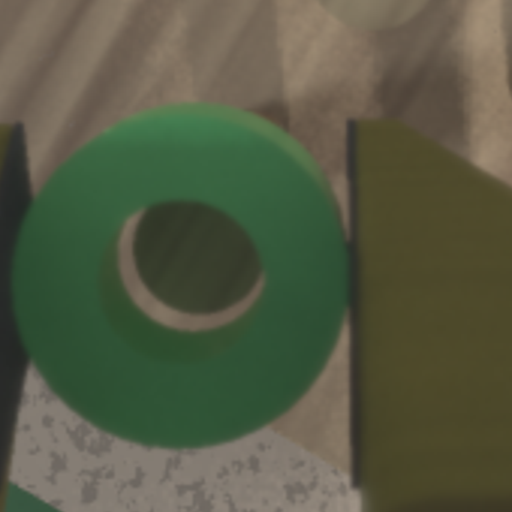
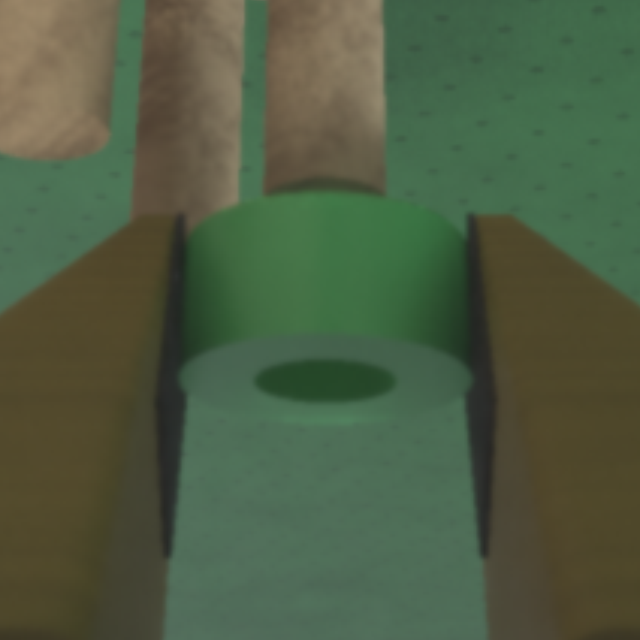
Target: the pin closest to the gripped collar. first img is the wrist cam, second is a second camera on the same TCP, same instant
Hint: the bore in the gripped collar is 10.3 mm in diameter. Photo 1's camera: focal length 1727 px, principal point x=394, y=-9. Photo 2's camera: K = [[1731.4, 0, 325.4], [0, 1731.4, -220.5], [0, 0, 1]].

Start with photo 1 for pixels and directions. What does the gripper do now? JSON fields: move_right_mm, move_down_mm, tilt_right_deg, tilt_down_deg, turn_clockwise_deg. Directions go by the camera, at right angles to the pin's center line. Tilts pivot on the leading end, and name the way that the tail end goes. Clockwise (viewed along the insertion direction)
{"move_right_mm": 0.1, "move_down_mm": 0.1, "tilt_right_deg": 0, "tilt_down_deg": 0, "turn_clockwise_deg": 0}
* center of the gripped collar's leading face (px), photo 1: x=194, y=255
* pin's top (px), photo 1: x=200, y=247
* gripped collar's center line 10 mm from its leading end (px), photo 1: x=181, y=281
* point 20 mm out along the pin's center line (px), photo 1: x=172, y=303
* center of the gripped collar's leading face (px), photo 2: x=326, y=245
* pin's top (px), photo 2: x=324, y=202
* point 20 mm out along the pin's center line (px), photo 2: x=324, y=475
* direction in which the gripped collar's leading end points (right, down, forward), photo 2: [0.00, -0.81, 0.59]
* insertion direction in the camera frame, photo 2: [0.00, -0.81, 0.59]
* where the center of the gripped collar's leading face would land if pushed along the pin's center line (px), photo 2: x=326, y=202
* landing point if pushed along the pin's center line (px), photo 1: x=198, y=247
